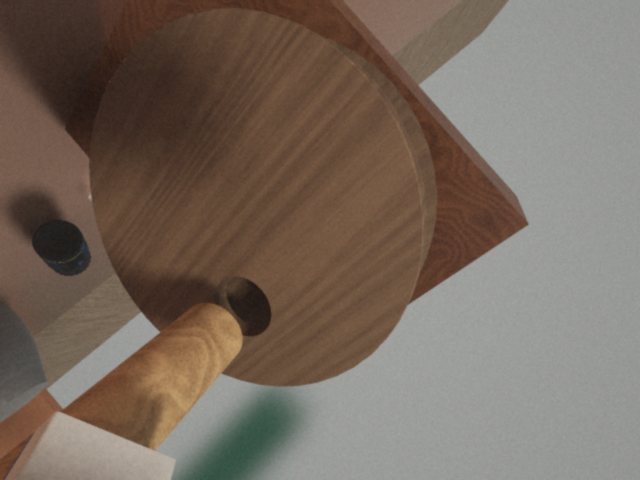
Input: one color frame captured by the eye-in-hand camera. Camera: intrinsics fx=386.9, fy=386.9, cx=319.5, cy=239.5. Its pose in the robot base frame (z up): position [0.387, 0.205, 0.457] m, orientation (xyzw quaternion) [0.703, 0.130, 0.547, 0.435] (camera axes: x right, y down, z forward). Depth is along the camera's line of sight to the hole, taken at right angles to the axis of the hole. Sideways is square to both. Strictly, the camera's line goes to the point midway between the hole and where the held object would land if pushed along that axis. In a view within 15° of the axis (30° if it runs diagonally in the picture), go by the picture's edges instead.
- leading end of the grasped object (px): (213, 332)
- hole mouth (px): (242, 307)
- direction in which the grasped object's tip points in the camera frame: [0.31, -0.32, 0.90]
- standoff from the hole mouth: 16.8 mm
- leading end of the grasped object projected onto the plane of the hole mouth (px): (242, 308)
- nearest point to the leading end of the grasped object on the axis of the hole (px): (212, 331)
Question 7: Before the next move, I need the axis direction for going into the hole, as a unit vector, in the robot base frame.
[1.00, 0.00, 0.00]
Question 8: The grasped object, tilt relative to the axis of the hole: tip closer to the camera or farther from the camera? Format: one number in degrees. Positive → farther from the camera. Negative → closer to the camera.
2
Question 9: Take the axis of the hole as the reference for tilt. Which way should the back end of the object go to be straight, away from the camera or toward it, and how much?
Away from the camera, 2 degrees.
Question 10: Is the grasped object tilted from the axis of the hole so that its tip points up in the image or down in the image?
up
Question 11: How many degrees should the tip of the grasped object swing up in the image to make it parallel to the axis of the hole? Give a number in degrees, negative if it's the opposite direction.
-3
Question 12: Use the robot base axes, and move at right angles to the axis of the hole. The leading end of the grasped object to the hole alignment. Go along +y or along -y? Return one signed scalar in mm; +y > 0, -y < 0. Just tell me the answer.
0.1
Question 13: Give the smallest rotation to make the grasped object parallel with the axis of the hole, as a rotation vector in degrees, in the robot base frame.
[0, -4, 2]
